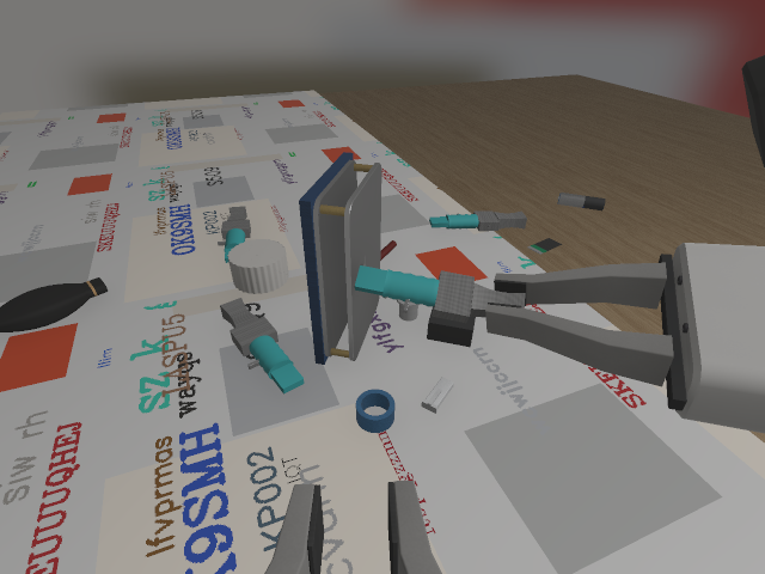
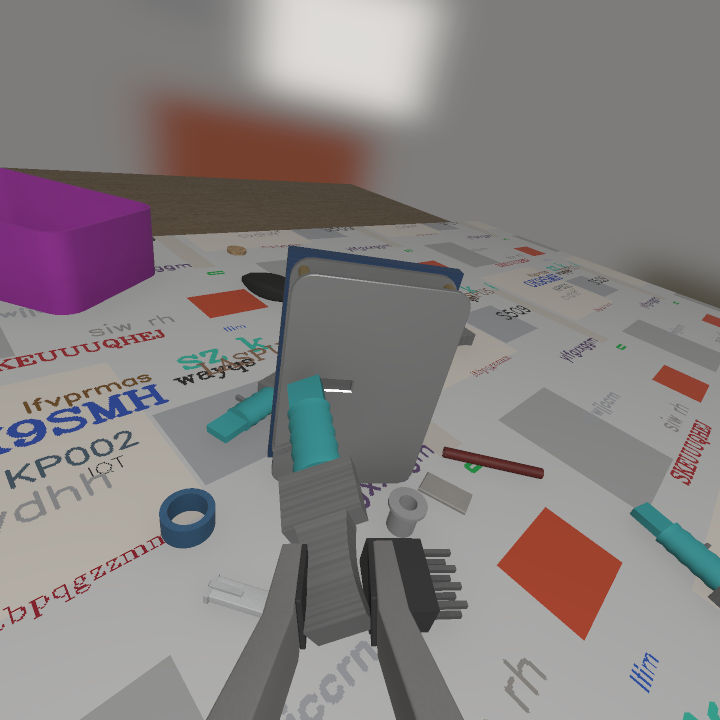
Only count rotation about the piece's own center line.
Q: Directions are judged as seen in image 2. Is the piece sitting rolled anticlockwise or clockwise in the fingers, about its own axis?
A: Anticlockwise
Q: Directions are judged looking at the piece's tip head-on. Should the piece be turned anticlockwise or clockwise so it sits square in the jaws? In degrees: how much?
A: Anticlockwise, 14°
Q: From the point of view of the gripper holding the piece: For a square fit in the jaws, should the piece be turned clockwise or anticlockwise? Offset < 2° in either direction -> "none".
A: Clockwise
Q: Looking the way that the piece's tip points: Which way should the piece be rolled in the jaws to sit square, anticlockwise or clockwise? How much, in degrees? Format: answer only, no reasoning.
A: Clockwise, 14°
